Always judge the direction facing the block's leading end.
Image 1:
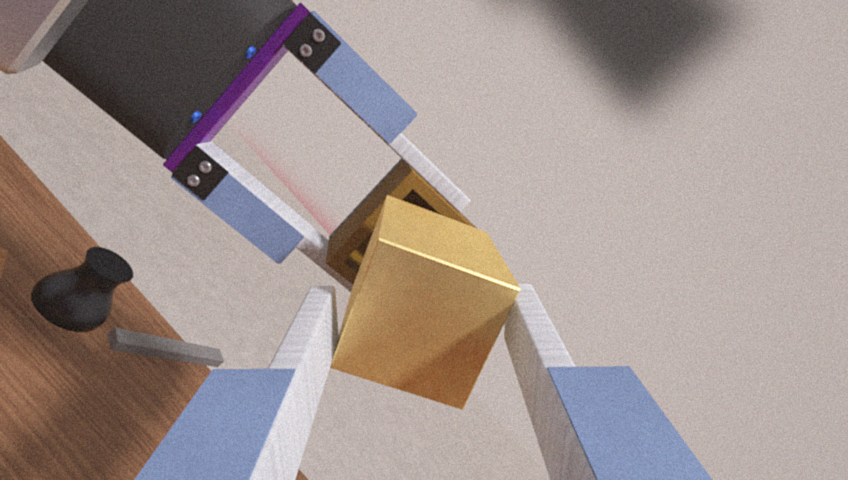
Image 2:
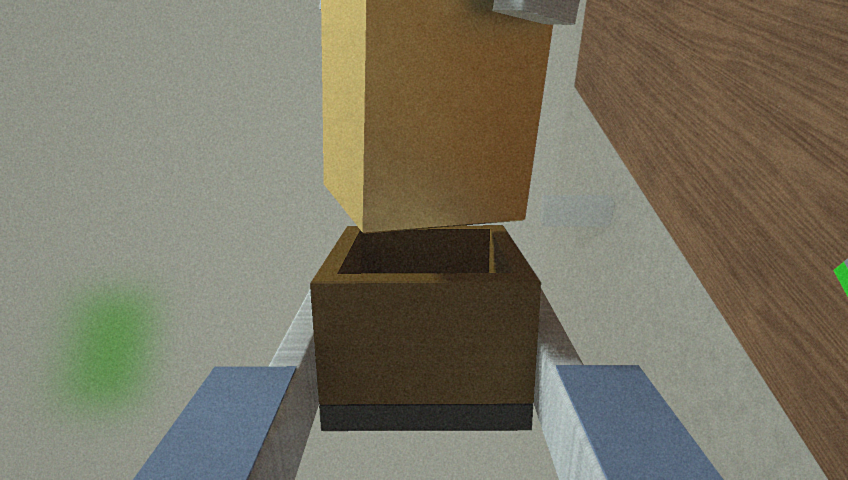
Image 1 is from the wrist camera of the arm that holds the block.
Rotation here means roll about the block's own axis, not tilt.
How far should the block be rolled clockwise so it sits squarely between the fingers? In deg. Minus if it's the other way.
22
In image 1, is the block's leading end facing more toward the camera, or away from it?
away
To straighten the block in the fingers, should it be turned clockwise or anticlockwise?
clockwise
